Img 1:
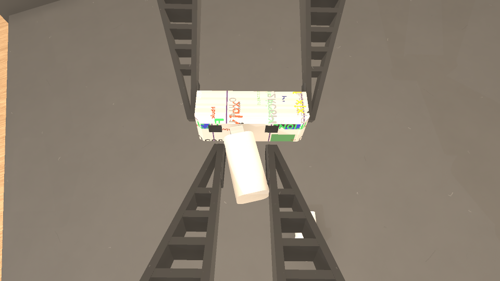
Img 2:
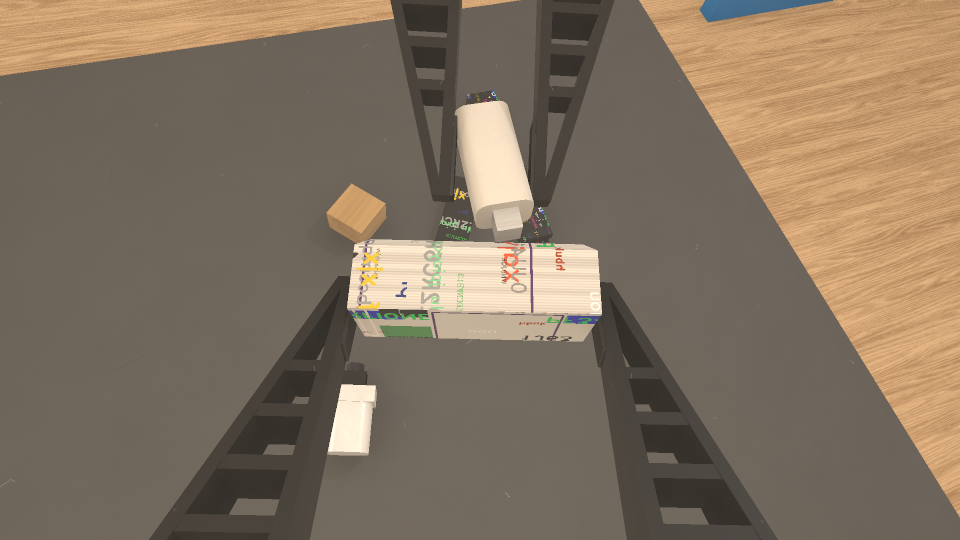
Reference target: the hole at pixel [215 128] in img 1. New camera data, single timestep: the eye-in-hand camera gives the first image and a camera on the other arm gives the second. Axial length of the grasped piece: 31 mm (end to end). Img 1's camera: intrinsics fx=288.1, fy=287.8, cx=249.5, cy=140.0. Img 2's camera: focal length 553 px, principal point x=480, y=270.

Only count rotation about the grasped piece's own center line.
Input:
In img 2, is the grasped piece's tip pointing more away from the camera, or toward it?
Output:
toward
